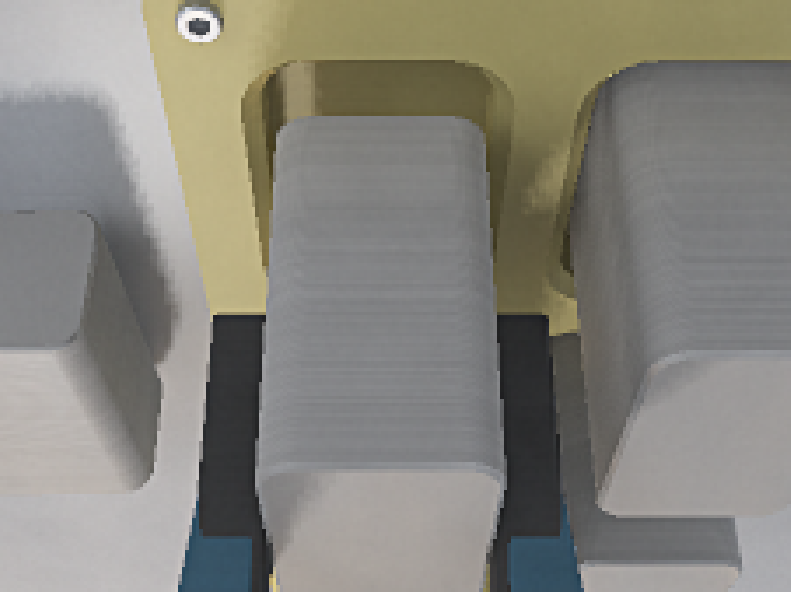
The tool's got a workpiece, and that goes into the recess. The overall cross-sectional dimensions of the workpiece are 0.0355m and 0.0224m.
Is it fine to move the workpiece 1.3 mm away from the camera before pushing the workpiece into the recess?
Not yet. That move goes the wrong way. Move the workpiece 1.3 mm toward the camera. Then slide it straight in.

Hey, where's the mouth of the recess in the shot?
(378,197)

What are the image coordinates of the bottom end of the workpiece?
(380,221)

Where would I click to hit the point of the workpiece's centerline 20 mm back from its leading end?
(380,366)

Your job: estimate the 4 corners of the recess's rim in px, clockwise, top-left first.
(254,74), (501,74), (474,293), (282,293)

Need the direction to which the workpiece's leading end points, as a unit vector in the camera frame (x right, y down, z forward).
[0.00, -0.86, 0.50]

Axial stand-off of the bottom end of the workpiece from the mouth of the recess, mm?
2.4 mm

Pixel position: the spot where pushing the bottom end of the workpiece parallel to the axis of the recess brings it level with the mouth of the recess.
(380,204)
